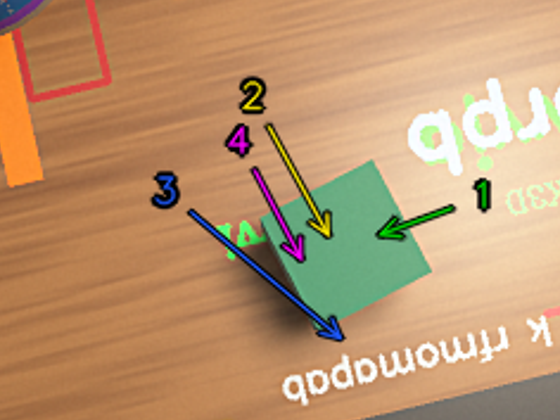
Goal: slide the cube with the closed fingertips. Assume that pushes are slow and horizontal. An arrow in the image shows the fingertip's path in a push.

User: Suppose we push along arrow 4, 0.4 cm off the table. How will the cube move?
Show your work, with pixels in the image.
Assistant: The push goes from [254, 170] to [300, 258].
In the image, it goes mostly down.
The center of mass is at [341, 249]. Projected to the push's height, it's at [338, 253].
The push's line passes left of the center of mass.
Pushing down, left of the center of mass, turns it counterclockwise.
Answer: It slides, and turns counterclockwise by about 25° (seen from above).
